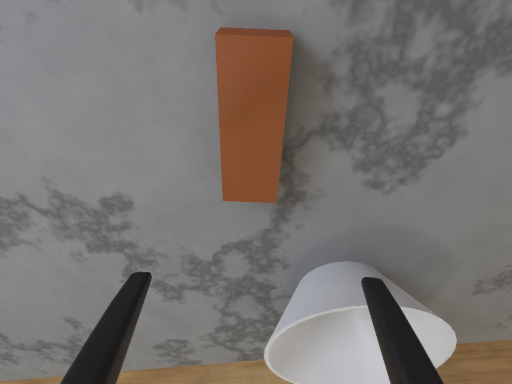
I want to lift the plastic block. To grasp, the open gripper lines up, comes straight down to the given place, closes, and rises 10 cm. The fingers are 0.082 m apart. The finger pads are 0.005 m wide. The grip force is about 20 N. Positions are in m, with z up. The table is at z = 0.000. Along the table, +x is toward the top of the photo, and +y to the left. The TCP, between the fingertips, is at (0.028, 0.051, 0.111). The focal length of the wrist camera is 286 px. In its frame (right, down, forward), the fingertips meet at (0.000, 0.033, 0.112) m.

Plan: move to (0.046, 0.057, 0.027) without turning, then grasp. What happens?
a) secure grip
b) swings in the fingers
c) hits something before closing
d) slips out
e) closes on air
e

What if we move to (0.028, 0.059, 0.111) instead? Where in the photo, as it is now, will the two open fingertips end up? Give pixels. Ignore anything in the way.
(132, 274) and (342, 279)

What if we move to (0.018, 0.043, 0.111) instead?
(177, 290) and (377, 294)

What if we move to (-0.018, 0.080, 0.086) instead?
(132, 287) and (279, 290)

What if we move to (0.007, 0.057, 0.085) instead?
(166, 256) and (328, 260)

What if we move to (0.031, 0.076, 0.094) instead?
(106, 237) and (295, 241)

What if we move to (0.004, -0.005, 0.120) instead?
(293, 331) and (493, 336)

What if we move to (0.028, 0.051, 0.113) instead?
(149, 279) and (363, 284)
